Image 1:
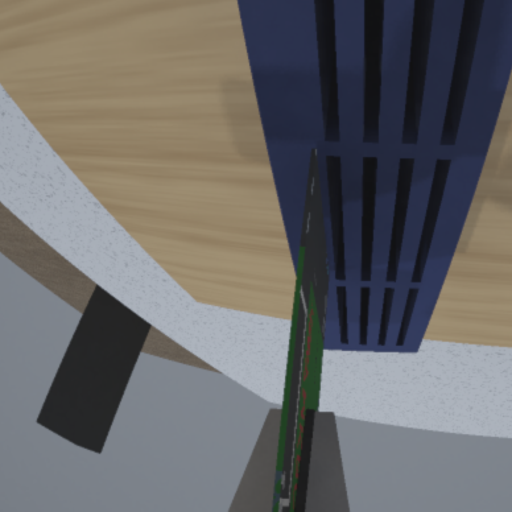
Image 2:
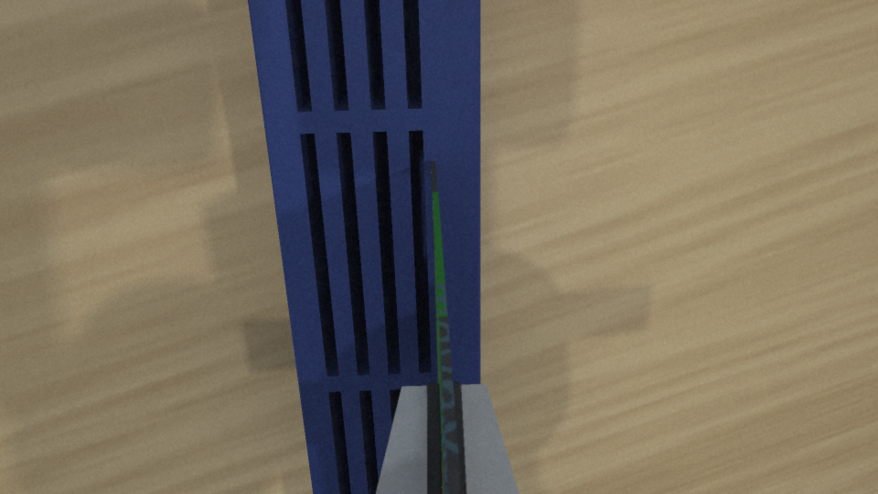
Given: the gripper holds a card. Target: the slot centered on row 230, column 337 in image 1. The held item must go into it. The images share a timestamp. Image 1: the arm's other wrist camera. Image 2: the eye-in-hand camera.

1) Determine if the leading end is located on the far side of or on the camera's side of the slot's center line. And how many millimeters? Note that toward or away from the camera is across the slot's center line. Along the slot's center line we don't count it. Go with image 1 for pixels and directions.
4.5 mm to the camera's side
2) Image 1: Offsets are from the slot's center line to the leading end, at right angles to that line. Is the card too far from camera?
No
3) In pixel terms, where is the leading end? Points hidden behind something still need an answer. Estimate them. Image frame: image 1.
(322, 223)
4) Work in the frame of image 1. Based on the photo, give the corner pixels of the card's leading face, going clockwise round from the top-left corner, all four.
(312, 152), (317, 152), (329, 272), (325, 272)
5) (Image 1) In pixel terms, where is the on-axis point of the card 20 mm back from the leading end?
(314, 306)
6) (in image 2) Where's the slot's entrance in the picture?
(420, 261)
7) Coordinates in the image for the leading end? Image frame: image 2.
(436, 283)
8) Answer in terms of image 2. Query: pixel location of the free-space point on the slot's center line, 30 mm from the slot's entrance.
(420, 333)
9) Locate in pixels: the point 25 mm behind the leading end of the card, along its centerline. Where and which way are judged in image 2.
(440, 345)
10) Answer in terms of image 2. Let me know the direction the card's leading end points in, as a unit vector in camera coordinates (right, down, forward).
[-0.03, -0.38, 0.92]
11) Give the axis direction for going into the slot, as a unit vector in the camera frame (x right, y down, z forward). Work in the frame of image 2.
[-0.03, -0.38, 0.92]
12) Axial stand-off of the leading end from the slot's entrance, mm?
1.2 mm
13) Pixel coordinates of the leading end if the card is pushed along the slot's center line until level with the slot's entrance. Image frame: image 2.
(436, 281)
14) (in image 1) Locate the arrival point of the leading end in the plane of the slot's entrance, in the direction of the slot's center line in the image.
(322, 219)
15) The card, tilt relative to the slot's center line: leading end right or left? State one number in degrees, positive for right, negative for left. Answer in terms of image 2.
0.0
